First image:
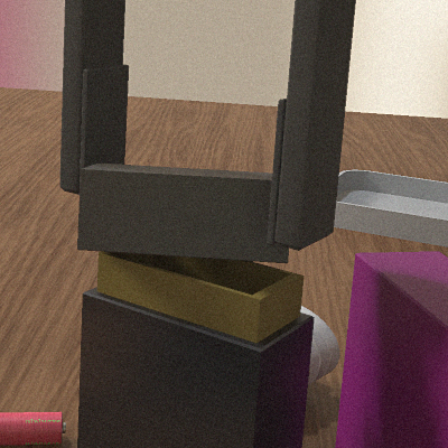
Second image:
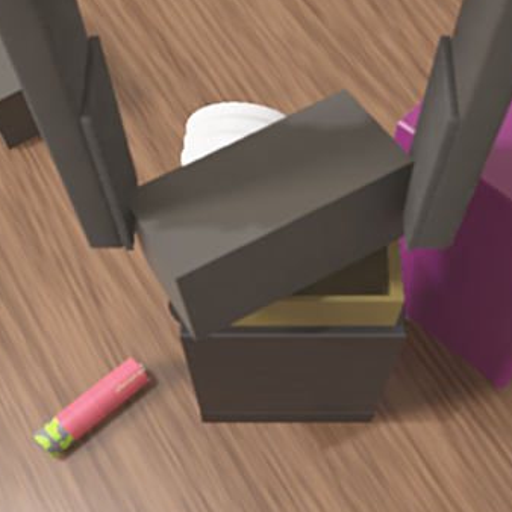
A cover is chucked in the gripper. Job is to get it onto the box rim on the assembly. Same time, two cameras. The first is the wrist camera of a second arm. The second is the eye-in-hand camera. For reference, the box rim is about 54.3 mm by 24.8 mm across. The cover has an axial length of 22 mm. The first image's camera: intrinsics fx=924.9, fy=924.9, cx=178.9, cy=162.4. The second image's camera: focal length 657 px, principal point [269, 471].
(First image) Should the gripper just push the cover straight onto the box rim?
Not yet. Tilt the cover's rear end 9.5° toward the camera, pivoting on its leading end. Turn it 29.3° clockwise, as seen from its rear end. Move the cover 4.2 mm right and 2.5 mm toward the camera. Then slide it straight on.
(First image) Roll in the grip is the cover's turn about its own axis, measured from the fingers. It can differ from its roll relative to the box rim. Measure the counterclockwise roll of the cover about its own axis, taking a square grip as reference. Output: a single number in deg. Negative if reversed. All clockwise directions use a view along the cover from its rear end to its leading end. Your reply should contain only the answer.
+28.9
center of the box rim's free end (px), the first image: [199, 263]
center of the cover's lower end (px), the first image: [185, 249]
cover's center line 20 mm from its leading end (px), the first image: [189, 179]
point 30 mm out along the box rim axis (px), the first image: [206, 161]
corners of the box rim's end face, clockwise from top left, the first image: [98, 252], [149, 233], [304, 275], [260, 299]
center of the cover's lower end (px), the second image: [274, 250]
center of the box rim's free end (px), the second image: [293, 258]
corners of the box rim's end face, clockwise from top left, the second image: [188, 216], [398, 216], [403, 301], [185, 301]
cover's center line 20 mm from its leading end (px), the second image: [266, 186]
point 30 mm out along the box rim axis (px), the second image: [299, 173]
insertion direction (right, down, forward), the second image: [0.00, 0.28, 0.96]
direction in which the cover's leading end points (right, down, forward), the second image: [0.10, 0.41, 0.91]
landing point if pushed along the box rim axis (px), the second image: [274, 258]
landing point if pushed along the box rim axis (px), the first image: [185, 259]
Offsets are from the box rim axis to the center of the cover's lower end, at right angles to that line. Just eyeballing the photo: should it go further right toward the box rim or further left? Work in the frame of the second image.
It should go further right.
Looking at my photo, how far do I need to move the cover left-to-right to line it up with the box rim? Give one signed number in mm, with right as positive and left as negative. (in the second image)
+4.9 mm
